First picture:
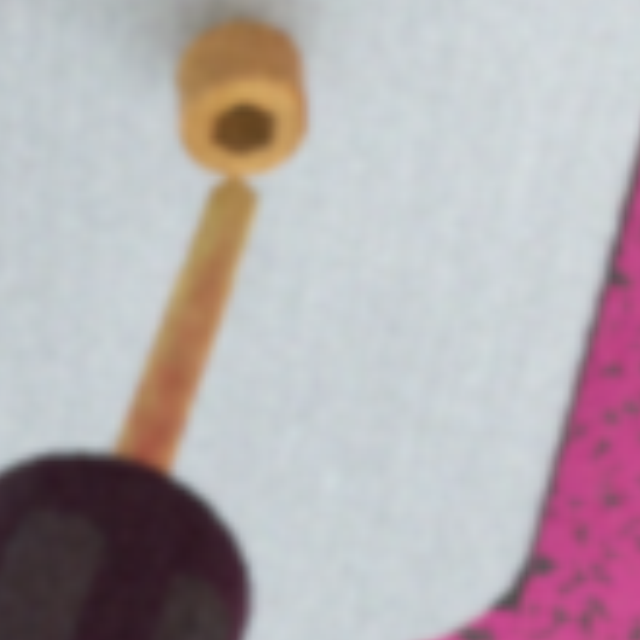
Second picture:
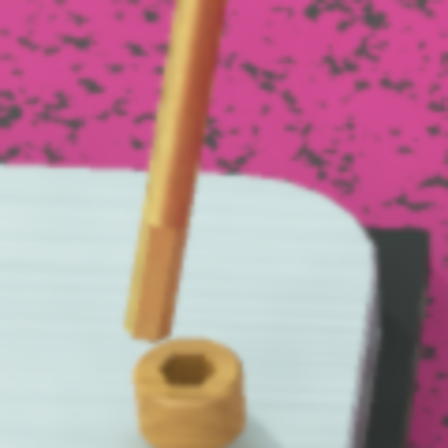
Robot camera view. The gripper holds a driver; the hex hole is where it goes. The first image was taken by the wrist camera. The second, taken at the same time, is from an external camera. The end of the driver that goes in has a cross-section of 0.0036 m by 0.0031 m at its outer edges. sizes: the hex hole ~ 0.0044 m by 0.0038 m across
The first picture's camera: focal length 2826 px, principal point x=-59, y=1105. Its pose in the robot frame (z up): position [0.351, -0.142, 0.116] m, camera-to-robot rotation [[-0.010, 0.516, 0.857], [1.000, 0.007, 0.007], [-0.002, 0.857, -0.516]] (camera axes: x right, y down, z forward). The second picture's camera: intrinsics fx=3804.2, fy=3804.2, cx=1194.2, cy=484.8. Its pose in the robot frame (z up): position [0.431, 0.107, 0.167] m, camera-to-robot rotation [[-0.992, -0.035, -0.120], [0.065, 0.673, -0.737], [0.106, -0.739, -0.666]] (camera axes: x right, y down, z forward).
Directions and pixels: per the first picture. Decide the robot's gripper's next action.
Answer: Tilt the driver's back end 13° to the right and 13° away from the viewer, pivoting on its tip. Move the driver 1 mm to the right and 3 mm toward the viewer. Then slide it straight in.
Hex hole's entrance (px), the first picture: x=244, y=130
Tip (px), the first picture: x=234, y=199
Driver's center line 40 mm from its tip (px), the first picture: x=102, y=571
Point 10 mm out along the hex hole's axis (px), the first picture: x=252, y=239
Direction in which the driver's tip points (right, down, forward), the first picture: [0.25, -0.72, 0.65]
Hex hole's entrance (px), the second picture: x=187, y=368
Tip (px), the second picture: x=146, y=334
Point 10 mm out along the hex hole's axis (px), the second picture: x=178, y=268
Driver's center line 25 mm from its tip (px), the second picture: x=195, y=37
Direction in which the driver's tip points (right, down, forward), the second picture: [-0.26, 0.86, 0.43]
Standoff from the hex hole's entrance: 3 mm
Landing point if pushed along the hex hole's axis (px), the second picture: x=149, y=363
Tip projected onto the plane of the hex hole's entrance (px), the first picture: x=232, y=167

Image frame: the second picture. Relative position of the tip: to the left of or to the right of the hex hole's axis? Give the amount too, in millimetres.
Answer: Left, 3 mm
